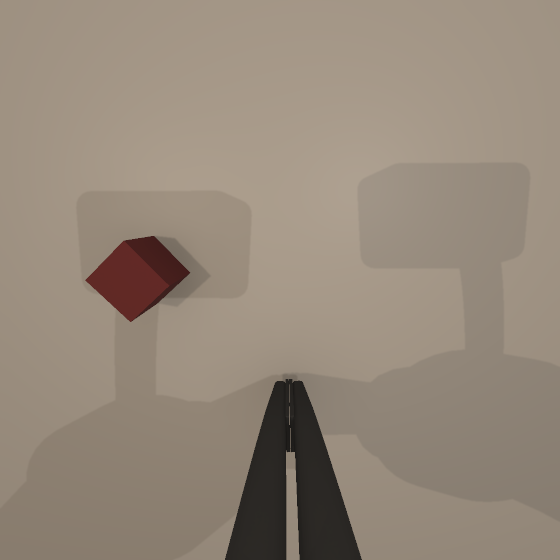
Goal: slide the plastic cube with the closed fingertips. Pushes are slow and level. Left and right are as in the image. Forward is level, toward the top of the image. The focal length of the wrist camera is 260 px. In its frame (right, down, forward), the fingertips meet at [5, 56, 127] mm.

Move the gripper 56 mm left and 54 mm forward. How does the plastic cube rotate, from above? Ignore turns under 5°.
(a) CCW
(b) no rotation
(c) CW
b
